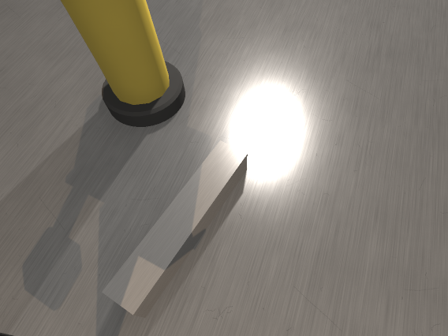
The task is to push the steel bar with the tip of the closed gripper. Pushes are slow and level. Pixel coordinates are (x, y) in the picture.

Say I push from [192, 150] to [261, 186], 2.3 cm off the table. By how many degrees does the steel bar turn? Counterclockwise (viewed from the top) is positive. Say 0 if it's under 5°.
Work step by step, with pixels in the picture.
In the picture, it goes mostly right.
The center of mass is at [186, 221]. Projected to the push's height, it's at [184, 217].
The push's line passes above the center of mass.
Pushing right, above the center of mass, turns it clockwise.
Answer: -35
